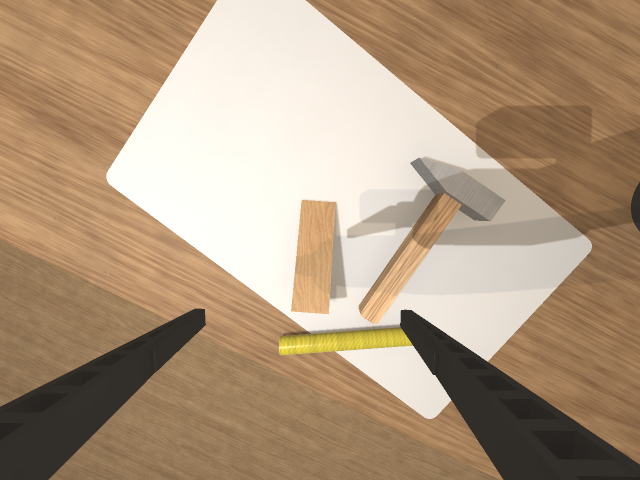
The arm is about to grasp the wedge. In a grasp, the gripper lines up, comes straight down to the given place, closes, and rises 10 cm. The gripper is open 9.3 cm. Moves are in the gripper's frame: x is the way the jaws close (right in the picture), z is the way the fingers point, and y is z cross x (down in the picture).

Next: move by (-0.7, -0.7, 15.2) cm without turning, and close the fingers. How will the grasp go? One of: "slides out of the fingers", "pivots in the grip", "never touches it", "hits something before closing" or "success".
success

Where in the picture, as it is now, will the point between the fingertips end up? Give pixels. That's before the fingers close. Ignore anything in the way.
(308, 251)

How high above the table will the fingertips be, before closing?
1.0 cm

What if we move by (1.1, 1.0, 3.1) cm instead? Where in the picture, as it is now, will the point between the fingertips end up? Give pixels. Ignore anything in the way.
(325, 309)

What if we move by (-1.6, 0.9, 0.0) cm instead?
(269, 335)

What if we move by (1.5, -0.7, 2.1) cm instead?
(332, 288)

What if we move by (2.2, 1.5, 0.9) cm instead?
(346, 337)
